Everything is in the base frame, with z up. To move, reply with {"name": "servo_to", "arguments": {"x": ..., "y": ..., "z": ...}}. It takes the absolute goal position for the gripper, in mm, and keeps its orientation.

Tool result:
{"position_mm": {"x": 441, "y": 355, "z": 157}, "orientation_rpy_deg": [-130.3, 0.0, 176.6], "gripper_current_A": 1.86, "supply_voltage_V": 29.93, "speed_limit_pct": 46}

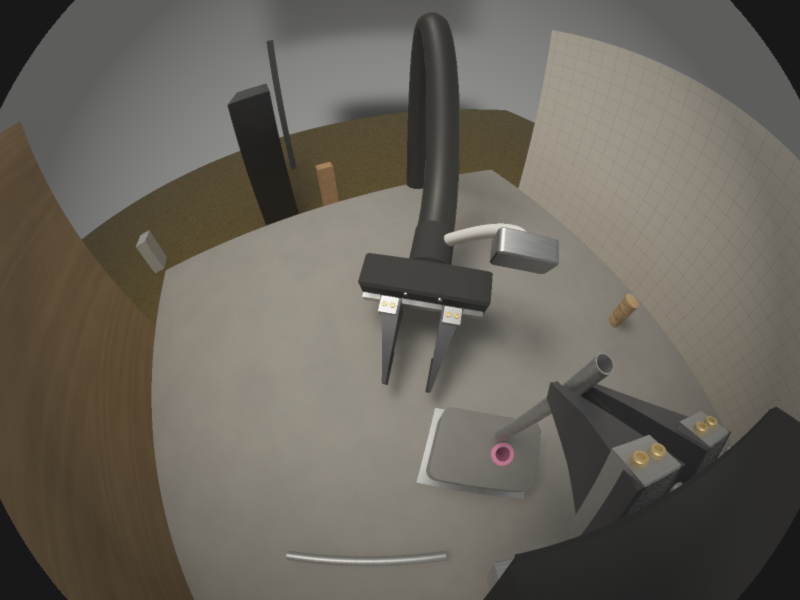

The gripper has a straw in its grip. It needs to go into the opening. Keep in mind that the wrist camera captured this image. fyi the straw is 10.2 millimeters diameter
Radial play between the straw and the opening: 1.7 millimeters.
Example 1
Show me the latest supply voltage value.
29.93 V
